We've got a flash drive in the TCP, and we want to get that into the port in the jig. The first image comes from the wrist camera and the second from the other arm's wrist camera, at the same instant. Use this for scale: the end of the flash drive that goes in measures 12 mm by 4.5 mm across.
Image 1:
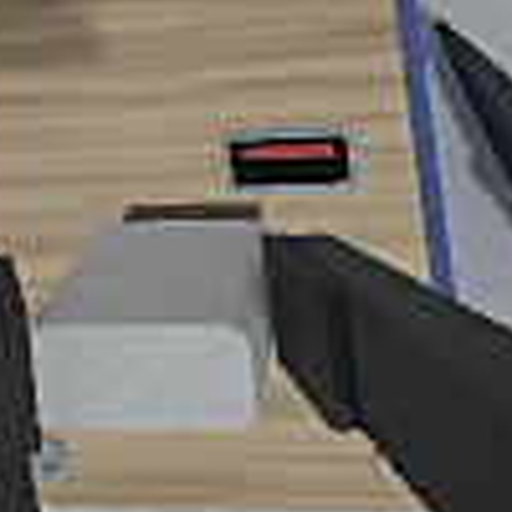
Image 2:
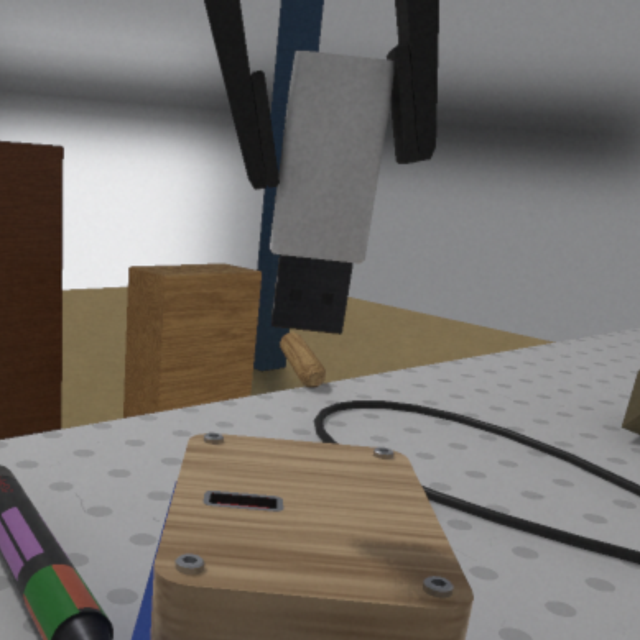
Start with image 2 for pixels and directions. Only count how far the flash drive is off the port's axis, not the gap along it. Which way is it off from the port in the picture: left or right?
Right
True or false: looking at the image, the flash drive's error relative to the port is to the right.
True
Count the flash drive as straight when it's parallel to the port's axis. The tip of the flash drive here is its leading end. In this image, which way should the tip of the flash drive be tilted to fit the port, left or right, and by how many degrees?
Right, 2 degrees
